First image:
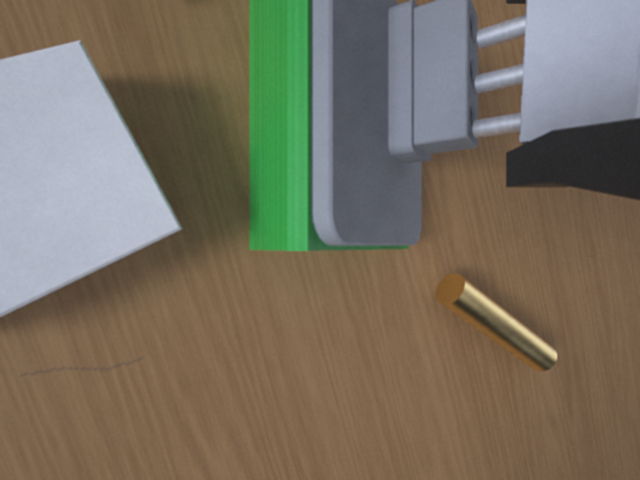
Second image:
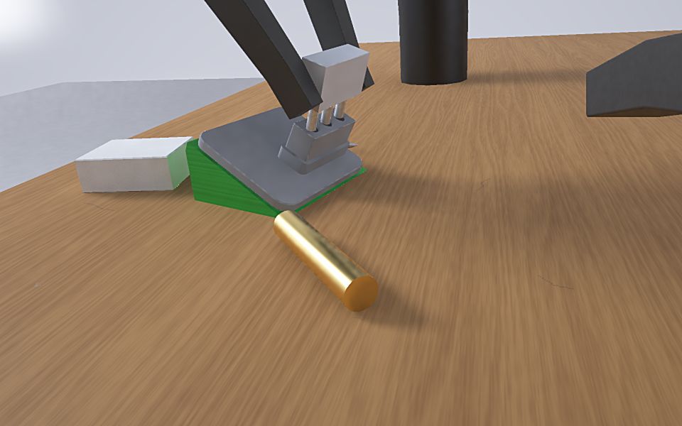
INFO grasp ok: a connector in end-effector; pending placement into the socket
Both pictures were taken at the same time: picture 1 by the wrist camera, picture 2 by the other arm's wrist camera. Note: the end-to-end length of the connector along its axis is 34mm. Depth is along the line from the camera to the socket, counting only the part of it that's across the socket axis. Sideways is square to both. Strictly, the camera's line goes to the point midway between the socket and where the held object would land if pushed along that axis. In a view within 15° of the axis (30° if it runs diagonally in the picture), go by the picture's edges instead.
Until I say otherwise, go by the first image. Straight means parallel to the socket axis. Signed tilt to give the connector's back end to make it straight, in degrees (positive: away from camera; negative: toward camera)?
+11°
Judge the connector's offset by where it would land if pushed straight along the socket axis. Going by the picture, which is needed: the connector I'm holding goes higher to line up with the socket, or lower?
higher
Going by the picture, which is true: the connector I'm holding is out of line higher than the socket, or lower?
lower
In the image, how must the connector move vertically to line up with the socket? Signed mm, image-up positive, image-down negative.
+3.2 mm
